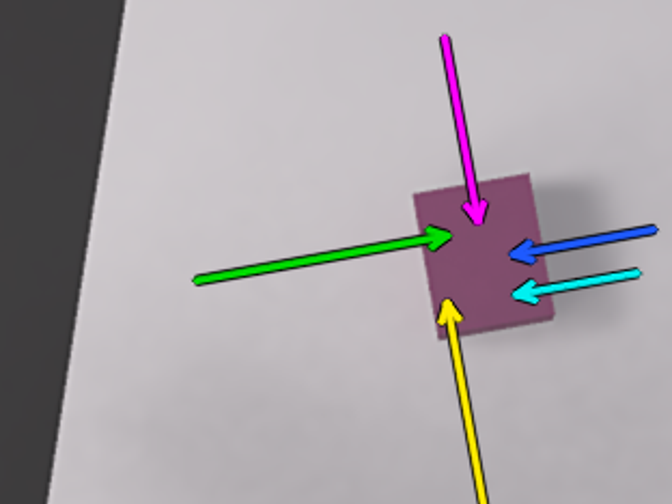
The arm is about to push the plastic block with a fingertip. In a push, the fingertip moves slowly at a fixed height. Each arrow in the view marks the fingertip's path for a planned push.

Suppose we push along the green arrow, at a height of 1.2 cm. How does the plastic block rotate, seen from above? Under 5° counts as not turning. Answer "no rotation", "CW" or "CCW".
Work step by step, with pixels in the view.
The push goes from (197, 280) to (447, 235).
In the view, it goes mostly right.
The center of mass is at (483, 257).
The push's line passes above the center of mass.
Pushing right, above the center of mass, turns it clockwise.
Answer: CW
